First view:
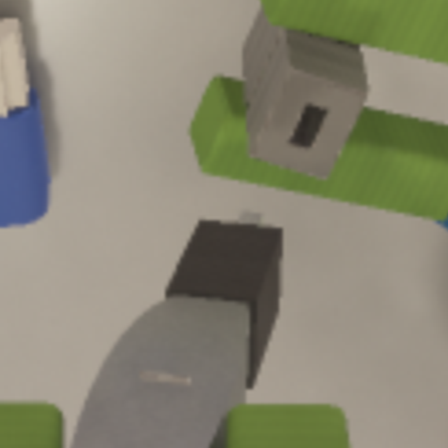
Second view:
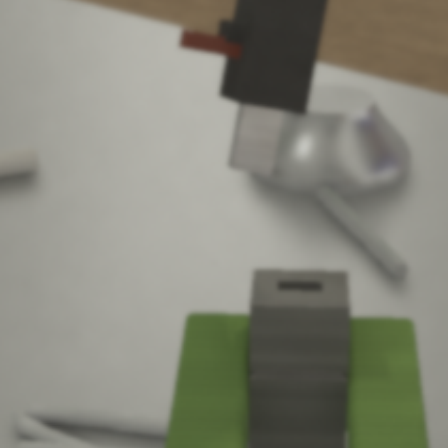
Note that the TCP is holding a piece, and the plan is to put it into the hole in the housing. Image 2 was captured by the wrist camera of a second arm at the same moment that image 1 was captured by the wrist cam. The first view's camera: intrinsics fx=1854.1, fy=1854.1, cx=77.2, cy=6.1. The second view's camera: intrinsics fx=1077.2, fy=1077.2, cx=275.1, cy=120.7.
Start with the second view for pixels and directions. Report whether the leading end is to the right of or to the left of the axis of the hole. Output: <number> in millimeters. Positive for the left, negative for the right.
+6

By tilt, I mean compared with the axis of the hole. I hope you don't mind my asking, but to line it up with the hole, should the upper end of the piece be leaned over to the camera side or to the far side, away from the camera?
Camera side

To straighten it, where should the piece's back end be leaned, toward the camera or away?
It should be leaned toward the camera.

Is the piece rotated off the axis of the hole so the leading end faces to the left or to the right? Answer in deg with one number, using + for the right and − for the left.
-10

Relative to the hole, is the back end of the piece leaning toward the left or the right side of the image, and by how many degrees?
Toward the right side, 10 degrees

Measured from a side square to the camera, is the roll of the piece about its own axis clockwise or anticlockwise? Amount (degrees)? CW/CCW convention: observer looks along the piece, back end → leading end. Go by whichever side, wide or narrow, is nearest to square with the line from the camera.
19° anticlockwise

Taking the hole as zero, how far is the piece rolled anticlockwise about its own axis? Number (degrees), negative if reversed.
+20

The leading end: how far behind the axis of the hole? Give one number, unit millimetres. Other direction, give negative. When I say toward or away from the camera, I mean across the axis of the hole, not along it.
+5

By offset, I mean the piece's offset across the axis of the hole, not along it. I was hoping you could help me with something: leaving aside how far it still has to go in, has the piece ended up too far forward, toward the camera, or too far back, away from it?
back
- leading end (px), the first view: x=251, y=234
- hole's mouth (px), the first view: x=308, y=127
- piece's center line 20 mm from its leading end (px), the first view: x=219, y=315
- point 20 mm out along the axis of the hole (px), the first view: x=322, y=241
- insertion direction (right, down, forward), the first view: [0.04, -0.49, 0.87]
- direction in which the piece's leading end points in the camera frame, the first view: [0.24, -0.25, 0.94]
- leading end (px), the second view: x=249, y=171
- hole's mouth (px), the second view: x=300, y=285
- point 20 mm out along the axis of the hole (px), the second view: x=303, y=127
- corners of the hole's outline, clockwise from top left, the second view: x=278, y=280, x=322, y=281, x=322, y=290, x=278, y=289
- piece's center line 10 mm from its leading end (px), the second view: x=264, y=88
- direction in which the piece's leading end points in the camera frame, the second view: [-0.19, 0.98, 0.07]
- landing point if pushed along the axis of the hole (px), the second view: x=248, y=267
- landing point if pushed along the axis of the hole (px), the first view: x=247, y=162

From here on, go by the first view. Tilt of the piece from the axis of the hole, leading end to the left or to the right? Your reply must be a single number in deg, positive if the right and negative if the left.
+9

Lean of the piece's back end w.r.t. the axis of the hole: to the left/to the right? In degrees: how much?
9° left

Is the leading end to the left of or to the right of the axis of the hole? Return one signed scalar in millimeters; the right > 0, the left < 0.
-7

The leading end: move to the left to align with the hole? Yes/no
no
